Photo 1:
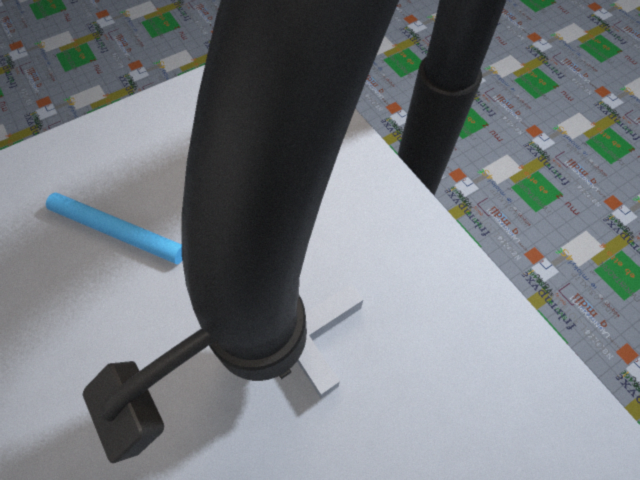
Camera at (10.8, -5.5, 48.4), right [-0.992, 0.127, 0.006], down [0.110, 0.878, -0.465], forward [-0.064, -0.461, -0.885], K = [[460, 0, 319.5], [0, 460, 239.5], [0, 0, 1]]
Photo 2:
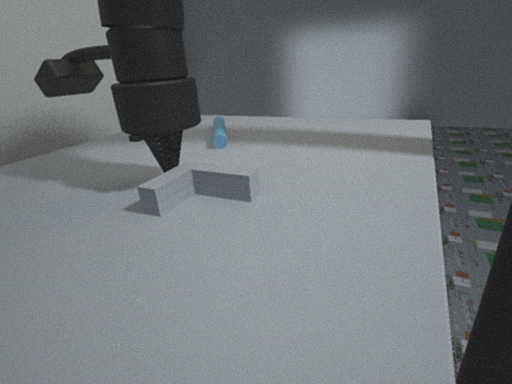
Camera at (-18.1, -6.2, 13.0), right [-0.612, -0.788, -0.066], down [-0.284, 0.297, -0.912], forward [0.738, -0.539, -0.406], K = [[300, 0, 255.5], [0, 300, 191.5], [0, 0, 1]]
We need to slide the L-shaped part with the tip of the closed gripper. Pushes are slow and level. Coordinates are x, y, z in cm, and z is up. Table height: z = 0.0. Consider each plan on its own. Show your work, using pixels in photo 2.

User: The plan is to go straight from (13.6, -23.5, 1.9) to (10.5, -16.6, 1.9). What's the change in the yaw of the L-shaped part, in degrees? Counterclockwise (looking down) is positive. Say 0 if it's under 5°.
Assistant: Center of mass: (199, 184)
Path: (215, 159) to (174, 181)
Looking along the push, its line passes 2.3 cm right of the center of mass.
Pushing on the right turns it counterclockwise.
Answer: 36

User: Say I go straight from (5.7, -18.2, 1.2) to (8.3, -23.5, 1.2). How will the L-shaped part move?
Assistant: Center of mass: (199, 184)
Path: (211, 196) to (240, 175)
Looking along the push, its line passes 2.7 cm right of the center of mass.
Pushing on the right turns it counterclockwise.
Answer: It slides, and turns counterclockwise by about 40° (seen from above).
